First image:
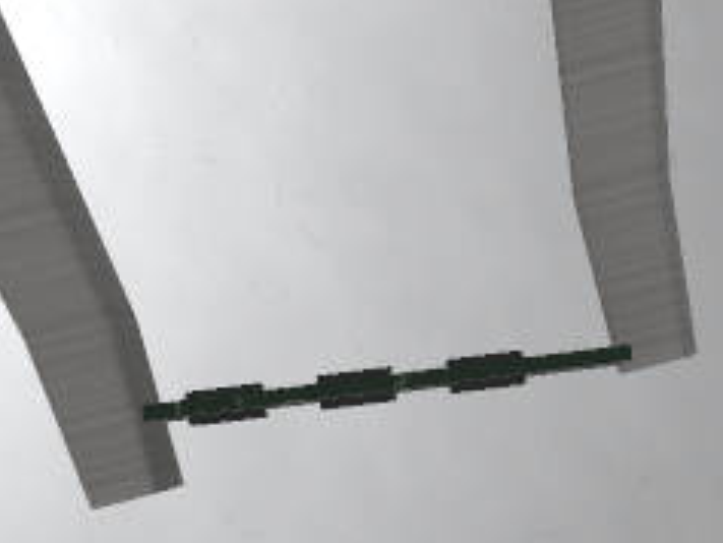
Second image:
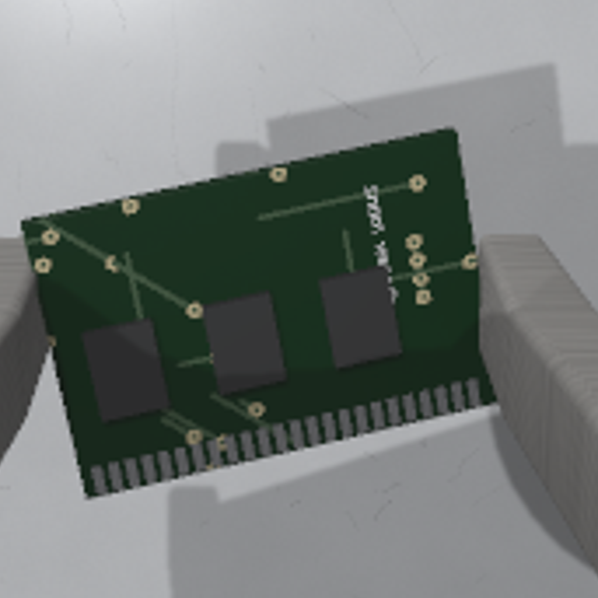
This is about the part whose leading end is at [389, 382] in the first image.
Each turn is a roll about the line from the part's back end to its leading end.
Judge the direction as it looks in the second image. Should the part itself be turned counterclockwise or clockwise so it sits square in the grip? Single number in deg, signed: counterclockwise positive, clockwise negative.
-7.1
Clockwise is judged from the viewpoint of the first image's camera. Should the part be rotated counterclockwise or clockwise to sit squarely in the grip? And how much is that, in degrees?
counterclockwise, 7.1°
